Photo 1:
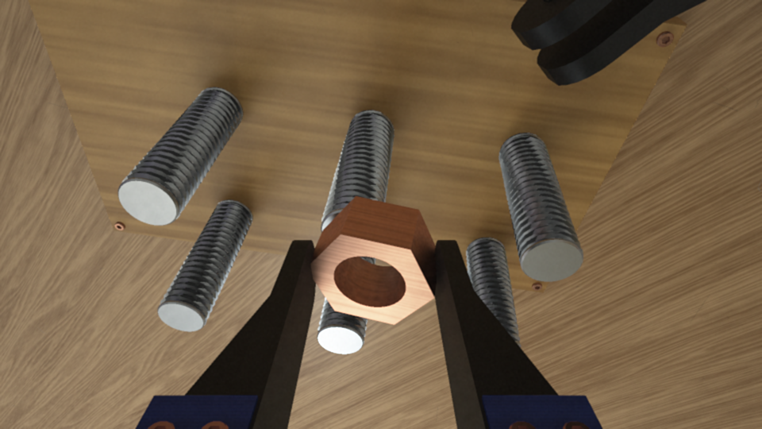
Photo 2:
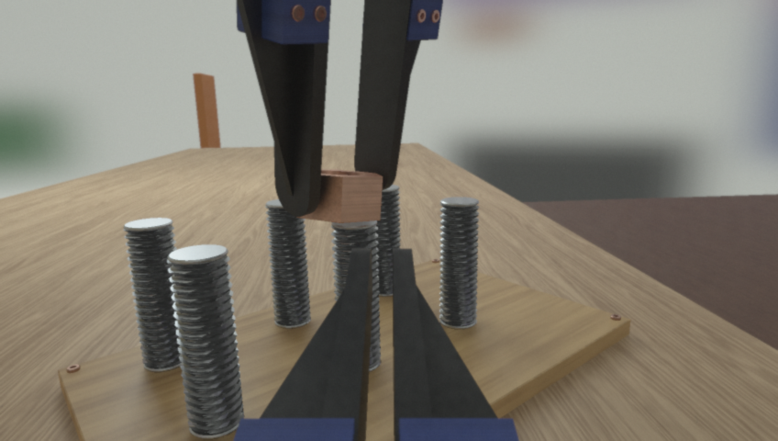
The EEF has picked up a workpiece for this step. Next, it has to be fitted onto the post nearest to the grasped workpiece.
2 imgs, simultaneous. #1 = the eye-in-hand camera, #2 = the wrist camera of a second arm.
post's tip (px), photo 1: [350, 233]
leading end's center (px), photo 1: [381, 242]
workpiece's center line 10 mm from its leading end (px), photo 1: [374, 265]
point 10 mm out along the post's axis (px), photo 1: [345, 255]
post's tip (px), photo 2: [354, 221]
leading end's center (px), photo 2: [337, 215]
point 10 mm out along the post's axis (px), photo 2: [353, 197]
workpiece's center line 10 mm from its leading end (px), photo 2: [338, 190]
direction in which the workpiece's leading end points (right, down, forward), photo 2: [-0.06, 0.98, 0.16]
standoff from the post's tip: 4.5 mm
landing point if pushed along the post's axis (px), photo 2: [337, 226]
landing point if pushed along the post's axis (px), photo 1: [382, 232]
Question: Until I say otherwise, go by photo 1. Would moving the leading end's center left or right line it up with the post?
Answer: left
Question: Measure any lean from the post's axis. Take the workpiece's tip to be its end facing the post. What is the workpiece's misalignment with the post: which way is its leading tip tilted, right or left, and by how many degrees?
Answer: Right, 6 degrees
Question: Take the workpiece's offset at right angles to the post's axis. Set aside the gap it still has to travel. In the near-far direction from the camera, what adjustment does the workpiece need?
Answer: Move it farther from the camera.
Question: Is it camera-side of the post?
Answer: Yes.
